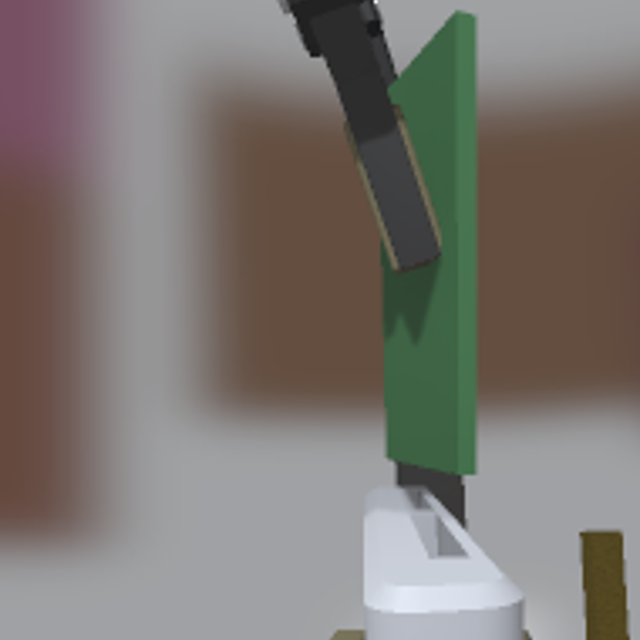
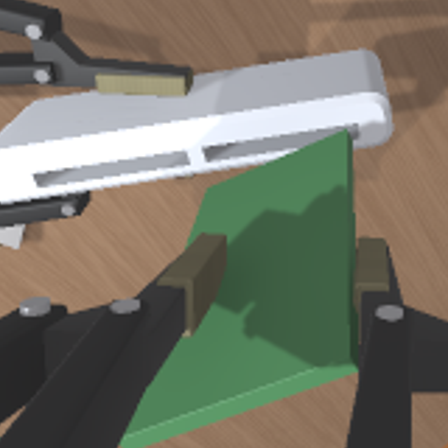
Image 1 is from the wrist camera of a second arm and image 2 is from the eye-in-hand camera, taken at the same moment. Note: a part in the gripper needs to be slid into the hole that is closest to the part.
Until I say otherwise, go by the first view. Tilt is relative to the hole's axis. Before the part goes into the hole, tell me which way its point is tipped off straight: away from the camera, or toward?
Away
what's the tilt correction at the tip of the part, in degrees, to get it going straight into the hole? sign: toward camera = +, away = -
+2°
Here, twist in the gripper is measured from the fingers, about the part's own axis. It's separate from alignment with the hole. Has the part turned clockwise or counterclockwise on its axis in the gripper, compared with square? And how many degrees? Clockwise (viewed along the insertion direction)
Counterclockwise, 26°
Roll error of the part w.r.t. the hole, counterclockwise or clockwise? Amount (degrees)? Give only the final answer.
Counterclockwise, 17°
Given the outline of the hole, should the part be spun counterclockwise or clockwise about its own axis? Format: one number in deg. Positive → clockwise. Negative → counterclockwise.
17
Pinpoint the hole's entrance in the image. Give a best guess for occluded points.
(413, 498)
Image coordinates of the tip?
(426, 466)
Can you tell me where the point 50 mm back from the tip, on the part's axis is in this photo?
(423, 244)
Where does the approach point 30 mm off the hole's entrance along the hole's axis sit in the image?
(409, 370)
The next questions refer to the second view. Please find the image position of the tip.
(278, 164)
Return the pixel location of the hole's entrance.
(281, 143)
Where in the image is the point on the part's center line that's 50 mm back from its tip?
(258, 271)
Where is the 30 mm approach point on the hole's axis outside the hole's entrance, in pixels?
(274, 193)
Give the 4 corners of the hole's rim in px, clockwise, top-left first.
(201, 147), (357, 123), (360, 138), (206, 162)
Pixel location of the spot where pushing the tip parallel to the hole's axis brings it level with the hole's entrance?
(280, 152)
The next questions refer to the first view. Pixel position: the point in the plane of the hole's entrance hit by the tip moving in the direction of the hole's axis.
(427, 498)
